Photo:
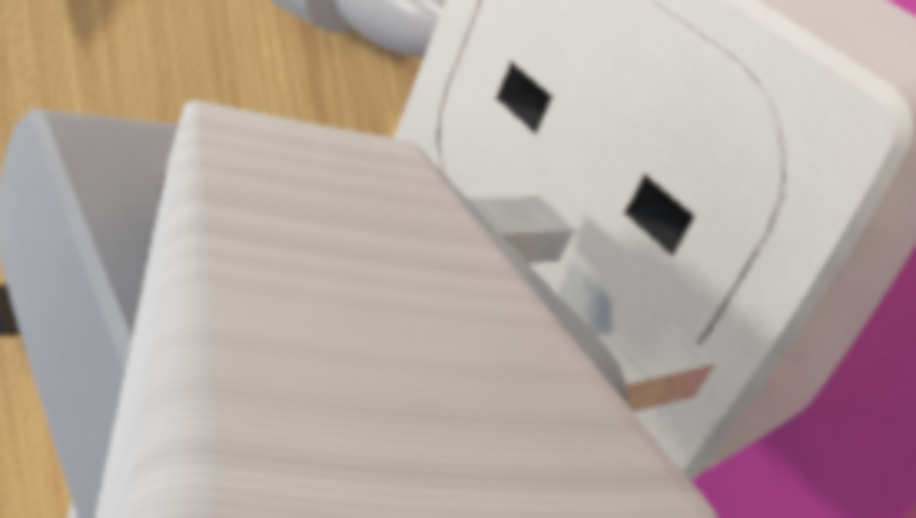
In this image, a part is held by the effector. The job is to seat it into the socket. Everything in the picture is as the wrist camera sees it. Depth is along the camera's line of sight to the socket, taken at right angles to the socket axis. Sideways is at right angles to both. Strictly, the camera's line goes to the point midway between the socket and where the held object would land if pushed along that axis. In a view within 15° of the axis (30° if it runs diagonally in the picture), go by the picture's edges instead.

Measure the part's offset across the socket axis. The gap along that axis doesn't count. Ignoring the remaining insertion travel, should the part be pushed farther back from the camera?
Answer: Yes.
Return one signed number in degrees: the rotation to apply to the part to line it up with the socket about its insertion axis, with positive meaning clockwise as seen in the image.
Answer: 4
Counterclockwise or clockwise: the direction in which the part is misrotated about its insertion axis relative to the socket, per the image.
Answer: counterclockwise
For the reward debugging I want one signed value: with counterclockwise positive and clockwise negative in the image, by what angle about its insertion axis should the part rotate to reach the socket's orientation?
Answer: -4°
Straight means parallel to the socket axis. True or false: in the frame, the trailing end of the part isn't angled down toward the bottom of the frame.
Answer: True
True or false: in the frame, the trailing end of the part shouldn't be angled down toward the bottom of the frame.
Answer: False
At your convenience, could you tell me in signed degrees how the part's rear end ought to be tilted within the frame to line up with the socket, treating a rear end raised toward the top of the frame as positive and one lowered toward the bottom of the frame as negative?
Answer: -9°
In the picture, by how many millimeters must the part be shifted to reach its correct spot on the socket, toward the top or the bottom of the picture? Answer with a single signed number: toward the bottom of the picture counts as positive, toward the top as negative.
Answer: -14.4 mm
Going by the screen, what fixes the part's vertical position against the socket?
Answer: Bring it higher
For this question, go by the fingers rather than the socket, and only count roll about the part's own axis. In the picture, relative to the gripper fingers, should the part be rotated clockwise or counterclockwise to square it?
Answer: It should be rotated clockwise.
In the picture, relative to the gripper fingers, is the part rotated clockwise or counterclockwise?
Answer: It's rotated counterclockwise.
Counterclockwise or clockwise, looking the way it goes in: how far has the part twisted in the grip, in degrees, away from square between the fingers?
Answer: counterclockwise, 5 degrees
